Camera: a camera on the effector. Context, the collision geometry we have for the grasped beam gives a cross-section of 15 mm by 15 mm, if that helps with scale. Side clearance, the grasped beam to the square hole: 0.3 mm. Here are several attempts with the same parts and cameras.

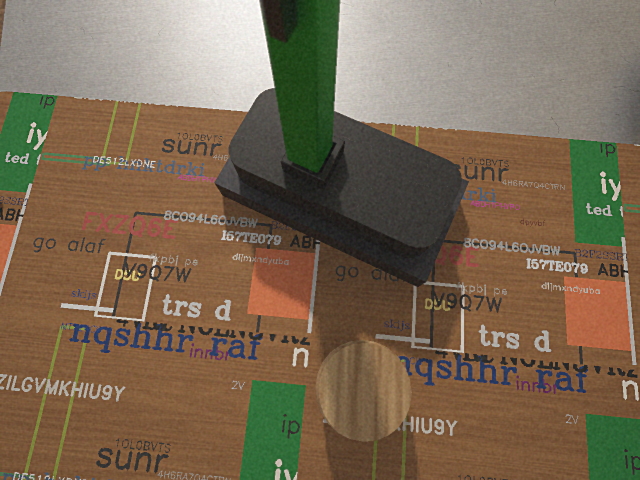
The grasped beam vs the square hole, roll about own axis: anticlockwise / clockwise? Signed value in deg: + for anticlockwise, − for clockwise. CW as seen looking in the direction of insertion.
0
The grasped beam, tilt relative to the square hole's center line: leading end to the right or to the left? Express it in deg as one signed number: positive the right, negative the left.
0
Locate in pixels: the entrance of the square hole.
(313, 150)
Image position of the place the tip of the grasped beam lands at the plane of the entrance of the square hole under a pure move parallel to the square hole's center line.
(309, 154)

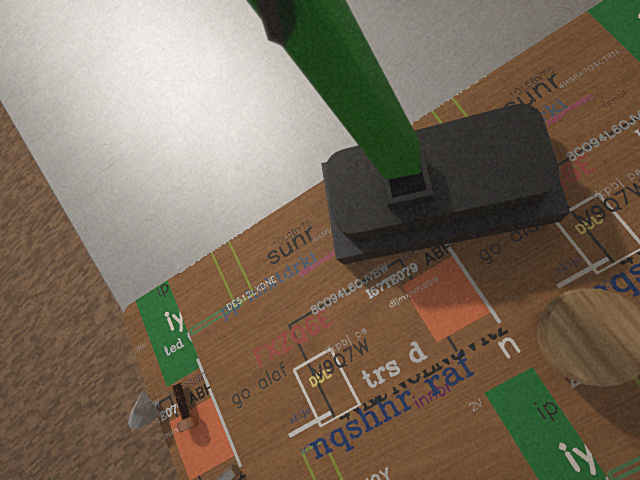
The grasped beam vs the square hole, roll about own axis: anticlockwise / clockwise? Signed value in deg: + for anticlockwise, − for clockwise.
-9
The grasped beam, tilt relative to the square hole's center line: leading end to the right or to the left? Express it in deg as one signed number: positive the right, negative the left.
11
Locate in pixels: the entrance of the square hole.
(406, 178)
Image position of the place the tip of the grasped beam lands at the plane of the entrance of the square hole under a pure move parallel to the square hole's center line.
(406, 182)

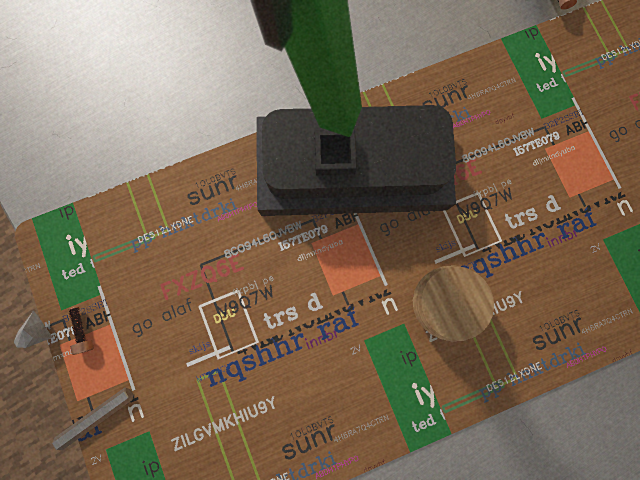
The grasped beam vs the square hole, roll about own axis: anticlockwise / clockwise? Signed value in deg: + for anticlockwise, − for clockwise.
-23
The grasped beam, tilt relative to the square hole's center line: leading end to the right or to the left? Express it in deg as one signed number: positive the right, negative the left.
9
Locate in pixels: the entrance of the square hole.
(335, 149)
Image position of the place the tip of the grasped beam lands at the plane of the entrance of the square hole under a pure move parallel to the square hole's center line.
(336, 146)

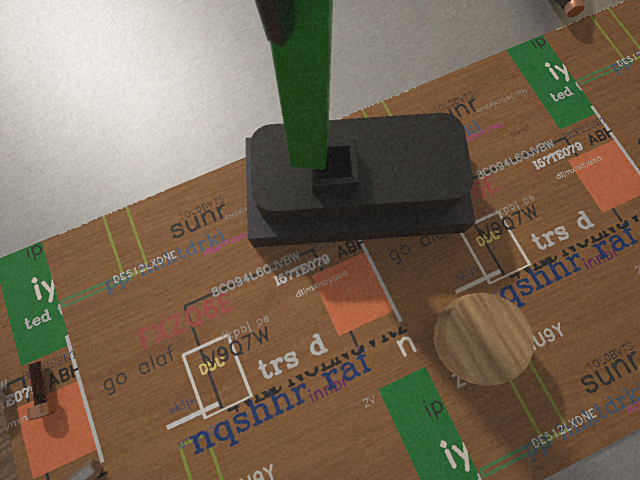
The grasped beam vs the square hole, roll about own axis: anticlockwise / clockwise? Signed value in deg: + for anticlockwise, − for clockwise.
-9
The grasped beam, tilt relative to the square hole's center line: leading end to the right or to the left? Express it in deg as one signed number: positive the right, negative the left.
-1
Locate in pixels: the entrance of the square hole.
(333, 162)
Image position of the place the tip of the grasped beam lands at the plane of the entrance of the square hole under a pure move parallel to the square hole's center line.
(310, 162)
